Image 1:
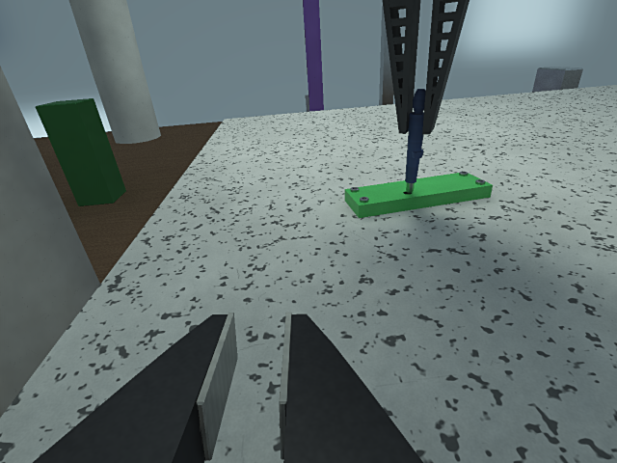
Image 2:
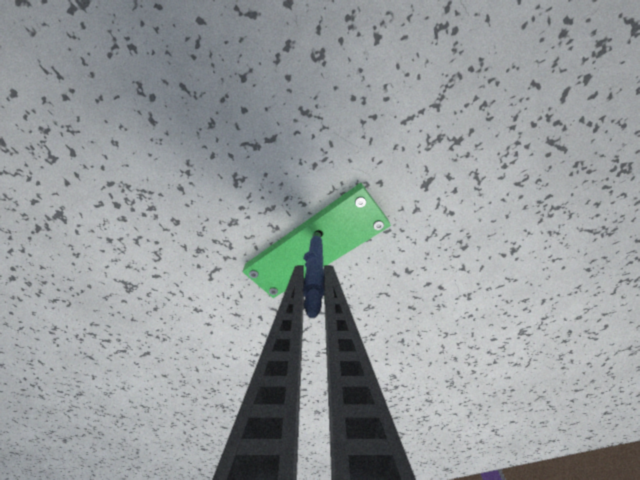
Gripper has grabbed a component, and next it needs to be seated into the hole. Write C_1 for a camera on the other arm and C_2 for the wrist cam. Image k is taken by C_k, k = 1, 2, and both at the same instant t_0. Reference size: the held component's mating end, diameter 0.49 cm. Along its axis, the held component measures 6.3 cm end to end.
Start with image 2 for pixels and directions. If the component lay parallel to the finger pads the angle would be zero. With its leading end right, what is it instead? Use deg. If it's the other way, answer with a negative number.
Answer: 2
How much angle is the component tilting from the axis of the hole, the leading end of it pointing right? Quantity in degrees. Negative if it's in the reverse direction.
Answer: 2
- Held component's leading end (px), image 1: (409, 192)
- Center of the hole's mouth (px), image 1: (407, 192)
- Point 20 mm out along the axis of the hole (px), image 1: (409, 163)
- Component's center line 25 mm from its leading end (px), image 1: (413, 154)
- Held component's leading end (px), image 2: (316, 234)
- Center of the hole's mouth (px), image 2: (318, 233)
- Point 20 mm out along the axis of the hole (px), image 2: (318, 253)
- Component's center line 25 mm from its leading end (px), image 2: (315, 259)
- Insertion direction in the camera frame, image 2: [0.01, -0.53, 0.85]
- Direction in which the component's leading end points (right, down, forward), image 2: [0.04, -0.53, 0.85]
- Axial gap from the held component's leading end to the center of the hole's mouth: 0 mm
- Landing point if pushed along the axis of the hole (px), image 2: (316, 233)
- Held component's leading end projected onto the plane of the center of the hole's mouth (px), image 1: (409, 193)
